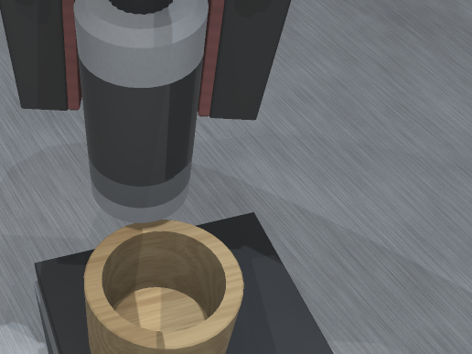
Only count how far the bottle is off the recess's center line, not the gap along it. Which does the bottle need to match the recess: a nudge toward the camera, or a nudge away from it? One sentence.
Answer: It needs a nudge toward the camera.
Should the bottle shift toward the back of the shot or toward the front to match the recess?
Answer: Toward the front
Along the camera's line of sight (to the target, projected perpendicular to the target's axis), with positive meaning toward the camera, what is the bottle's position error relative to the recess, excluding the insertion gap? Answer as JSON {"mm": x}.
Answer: {"mm": -26}
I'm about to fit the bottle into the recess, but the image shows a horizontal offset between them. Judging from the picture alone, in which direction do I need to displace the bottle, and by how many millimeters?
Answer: Right, 7 mm.
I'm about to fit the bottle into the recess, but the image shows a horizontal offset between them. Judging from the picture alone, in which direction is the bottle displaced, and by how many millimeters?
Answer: Left, 7 mm.
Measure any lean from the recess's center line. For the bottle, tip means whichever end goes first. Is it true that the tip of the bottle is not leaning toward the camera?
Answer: Yes
